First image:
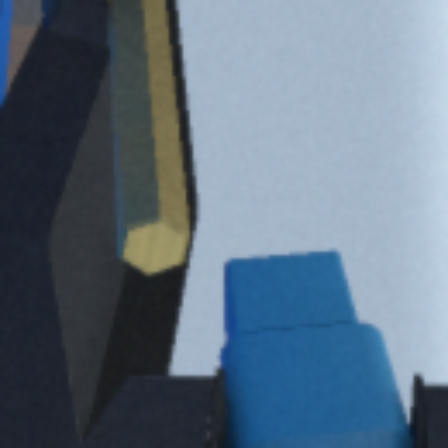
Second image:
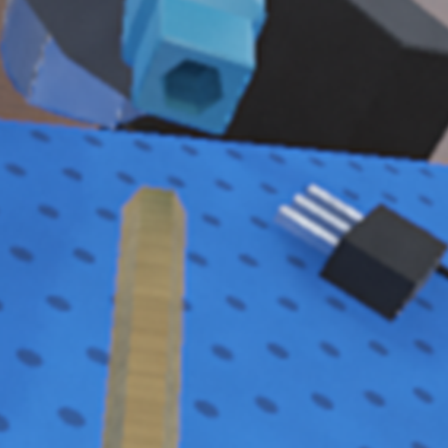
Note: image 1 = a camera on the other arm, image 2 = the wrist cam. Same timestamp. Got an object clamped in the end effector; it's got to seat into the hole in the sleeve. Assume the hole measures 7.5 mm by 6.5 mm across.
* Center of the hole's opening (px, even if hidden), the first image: [281, 301]
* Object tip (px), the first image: [154, 248]
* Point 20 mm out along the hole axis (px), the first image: [251, 163]
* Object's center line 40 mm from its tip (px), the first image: [137, 27]
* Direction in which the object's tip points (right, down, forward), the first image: [0.11, 0.55, -0.83]
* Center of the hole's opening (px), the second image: [191, 87]
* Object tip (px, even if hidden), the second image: [154, 208]
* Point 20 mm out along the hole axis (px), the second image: [190, 200]
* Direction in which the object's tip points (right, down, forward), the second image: [0.08, -0.66, 0.75]
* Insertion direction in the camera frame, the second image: [0.06, -0.69, 0.73]
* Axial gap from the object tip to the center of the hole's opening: 9 mm
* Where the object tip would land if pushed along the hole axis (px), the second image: [156, 159]
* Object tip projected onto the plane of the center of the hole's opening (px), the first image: [161, 314]
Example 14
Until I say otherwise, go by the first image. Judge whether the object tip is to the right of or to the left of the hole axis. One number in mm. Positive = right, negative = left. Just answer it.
-10
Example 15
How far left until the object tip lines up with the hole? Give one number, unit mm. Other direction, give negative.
-10
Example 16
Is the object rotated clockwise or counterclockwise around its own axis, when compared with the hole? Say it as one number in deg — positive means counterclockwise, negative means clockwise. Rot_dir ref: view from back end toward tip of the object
12
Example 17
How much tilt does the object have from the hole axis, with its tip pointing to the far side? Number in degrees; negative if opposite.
-1
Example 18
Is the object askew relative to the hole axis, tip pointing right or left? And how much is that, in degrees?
Left, 1°
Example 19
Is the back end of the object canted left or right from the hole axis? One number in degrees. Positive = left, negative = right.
-1
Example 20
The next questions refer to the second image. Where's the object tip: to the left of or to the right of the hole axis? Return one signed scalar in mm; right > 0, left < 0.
-4
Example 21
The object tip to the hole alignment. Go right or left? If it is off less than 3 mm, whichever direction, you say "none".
Right
